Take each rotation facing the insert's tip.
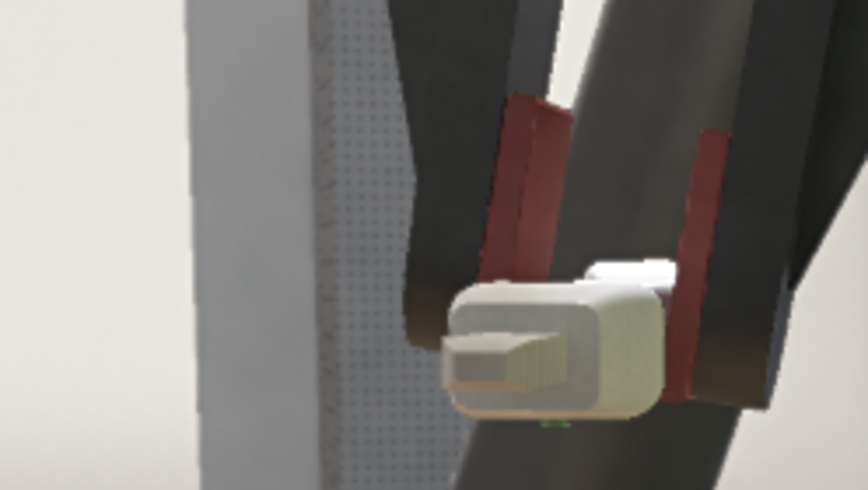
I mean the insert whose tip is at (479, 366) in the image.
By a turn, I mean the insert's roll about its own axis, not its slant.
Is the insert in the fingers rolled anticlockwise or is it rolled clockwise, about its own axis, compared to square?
Anticlockwise
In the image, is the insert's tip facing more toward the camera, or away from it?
Toward
